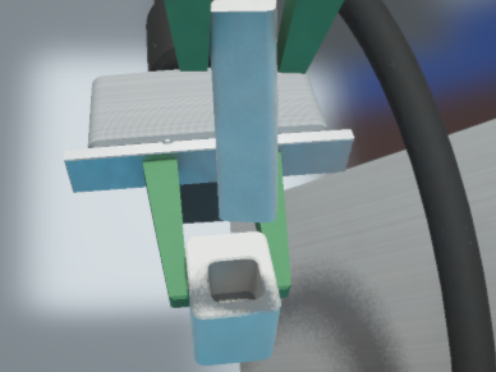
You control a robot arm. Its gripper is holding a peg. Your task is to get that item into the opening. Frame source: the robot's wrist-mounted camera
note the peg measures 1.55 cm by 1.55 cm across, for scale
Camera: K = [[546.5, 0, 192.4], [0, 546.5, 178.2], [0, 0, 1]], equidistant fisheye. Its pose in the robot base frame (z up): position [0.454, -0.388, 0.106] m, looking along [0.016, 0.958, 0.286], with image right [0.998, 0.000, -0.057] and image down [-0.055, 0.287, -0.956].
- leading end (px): (249, 206)
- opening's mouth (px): (235, 278)
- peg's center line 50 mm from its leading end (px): (243, 29)
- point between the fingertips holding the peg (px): (242, 61)
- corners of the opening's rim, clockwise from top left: (206, 260), (257, 256), (265, 297), (212, 302)
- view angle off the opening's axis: 37°
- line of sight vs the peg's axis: 58°
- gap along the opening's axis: 3.1 cm
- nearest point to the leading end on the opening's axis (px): (238, 210)
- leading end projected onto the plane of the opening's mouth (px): (244, 274)
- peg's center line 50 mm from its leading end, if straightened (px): (256, 46)

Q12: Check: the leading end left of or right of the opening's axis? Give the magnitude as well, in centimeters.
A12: right, 0.3 cm

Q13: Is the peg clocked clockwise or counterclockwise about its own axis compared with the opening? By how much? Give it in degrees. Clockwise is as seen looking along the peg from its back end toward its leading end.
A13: clockwise, 14°

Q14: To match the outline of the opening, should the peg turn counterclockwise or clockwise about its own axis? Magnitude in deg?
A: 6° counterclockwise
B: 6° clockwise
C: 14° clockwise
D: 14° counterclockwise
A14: D

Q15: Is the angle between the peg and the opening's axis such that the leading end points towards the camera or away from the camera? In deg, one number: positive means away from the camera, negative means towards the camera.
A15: -13

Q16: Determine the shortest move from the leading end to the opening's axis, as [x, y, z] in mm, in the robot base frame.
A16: [-3.2, -0.7, -1.1]

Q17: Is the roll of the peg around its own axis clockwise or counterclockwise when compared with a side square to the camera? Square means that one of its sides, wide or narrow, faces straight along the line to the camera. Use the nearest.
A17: clockwise

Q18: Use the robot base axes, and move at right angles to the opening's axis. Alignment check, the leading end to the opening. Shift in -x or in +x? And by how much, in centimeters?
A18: -x, 0.3 cm

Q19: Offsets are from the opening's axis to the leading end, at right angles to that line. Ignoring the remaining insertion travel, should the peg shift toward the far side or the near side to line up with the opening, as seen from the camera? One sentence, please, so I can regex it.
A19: It should shift toward the near side.

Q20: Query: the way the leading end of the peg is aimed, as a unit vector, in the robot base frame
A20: [0.03, 0.72, -0.70]

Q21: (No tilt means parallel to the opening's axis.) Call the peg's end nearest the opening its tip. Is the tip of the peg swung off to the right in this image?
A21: Yes.

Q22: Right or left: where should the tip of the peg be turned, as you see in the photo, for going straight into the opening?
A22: left

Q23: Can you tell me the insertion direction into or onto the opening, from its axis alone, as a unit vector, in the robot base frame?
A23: [0.00, 0.85, -0.52]

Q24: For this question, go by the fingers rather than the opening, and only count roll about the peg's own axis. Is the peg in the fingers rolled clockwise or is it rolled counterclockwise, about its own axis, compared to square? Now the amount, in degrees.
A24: clockwise, 10°
